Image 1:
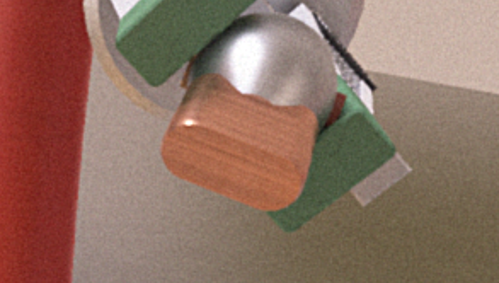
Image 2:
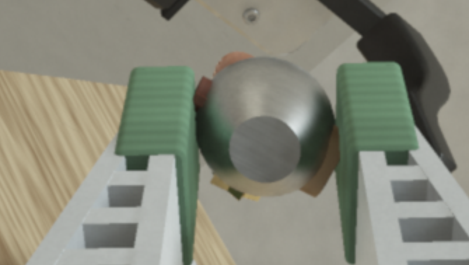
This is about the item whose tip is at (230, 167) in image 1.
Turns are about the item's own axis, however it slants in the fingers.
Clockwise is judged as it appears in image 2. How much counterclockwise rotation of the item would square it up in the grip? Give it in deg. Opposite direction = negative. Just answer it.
29
